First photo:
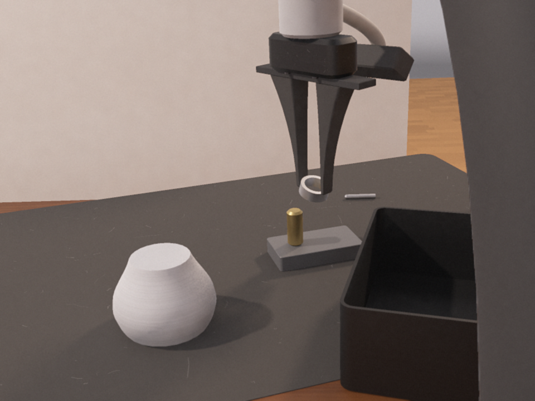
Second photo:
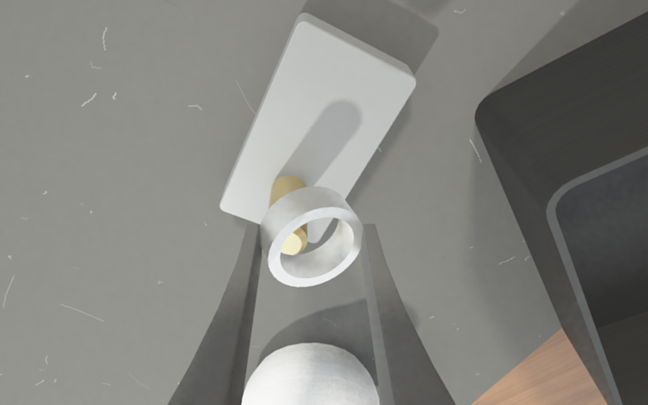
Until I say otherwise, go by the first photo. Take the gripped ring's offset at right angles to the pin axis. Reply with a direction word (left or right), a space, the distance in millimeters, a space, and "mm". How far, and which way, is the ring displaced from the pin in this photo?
right 17.9 mm
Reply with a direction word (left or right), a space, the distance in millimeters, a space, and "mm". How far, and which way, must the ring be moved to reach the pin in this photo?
left 17.9 mm
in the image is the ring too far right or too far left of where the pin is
too far right
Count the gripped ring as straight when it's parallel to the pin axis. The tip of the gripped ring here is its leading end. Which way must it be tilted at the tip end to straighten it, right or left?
right
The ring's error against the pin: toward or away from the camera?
Away
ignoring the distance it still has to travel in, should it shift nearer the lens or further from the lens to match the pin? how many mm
nearer the lens, 7.6 mm
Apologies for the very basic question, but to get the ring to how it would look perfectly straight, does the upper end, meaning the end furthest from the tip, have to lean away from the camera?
Yes
